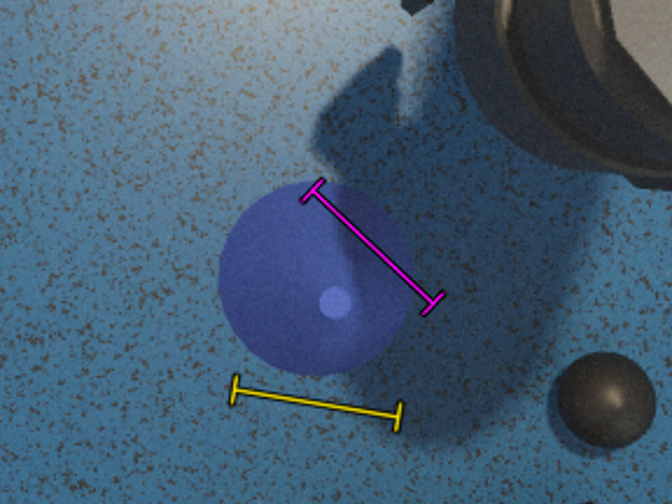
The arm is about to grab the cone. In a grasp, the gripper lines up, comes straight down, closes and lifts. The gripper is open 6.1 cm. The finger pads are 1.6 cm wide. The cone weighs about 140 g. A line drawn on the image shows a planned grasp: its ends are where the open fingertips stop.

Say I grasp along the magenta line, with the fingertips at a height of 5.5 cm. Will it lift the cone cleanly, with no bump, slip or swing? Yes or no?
No
